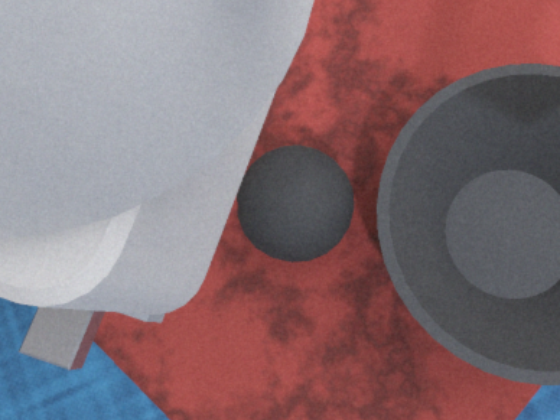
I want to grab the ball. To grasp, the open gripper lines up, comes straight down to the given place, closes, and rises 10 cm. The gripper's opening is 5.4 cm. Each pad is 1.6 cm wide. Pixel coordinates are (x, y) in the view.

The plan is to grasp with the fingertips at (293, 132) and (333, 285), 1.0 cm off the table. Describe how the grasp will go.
It's held firmly, and lifts cleanly.
